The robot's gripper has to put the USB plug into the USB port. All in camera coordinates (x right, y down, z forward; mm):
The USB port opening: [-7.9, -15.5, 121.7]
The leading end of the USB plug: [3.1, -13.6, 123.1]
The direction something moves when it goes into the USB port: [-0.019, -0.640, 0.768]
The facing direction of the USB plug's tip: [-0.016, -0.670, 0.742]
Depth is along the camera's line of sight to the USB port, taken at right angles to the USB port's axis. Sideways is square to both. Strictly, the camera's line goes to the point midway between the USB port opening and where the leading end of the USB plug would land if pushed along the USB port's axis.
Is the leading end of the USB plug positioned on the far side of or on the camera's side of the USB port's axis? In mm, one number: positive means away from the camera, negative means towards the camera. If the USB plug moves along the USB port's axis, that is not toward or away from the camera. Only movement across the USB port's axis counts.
2.3

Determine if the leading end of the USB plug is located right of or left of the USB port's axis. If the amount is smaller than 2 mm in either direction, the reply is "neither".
Right

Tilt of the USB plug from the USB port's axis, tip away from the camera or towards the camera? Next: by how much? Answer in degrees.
2° towards
